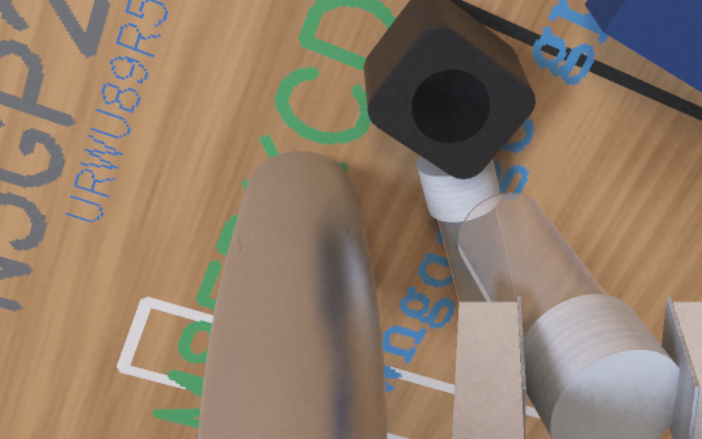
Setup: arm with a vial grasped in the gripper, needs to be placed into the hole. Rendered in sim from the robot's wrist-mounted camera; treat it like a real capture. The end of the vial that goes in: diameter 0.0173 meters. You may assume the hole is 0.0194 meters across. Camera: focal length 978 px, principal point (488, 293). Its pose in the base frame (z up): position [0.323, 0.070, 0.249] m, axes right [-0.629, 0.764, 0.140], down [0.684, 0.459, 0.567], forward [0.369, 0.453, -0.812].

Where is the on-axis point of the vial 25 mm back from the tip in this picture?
(549, 304)

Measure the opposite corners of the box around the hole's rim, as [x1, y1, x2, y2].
[411, 69, 490, 143]

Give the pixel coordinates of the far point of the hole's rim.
(460, 141)

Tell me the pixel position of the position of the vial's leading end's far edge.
(509, 265)

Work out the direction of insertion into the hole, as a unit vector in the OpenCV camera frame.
[-0.14, -0.57, 0.81]

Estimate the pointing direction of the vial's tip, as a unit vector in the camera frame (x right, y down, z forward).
[-0.31, -0.53, 0.79]

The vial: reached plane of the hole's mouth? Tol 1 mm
no

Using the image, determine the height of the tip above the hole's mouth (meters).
0.068

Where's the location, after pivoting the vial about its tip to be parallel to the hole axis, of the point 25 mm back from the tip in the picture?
(523, 310)

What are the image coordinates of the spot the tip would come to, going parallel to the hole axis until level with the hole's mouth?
(458, 86)

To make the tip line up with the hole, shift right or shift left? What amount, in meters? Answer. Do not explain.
0.003 m left

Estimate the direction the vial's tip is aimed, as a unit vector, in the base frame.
[0.13, -0.12, -0.99]

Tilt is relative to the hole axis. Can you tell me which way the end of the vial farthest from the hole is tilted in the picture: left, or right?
Right

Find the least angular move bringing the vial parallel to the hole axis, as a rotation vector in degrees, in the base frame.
[7, 7, 0]

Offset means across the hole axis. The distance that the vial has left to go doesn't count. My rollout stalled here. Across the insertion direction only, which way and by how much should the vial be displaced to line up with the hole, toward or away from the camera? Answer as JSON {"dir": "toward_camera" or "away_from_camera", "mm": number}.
{"dir": "away_from_camera", "mm": 5}

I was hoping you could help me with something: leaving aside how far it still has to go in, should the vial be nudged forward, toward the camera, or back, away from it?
back

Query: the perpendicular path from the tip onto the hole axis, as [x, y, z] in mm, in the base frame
[5.4, 1.9, 0.0]
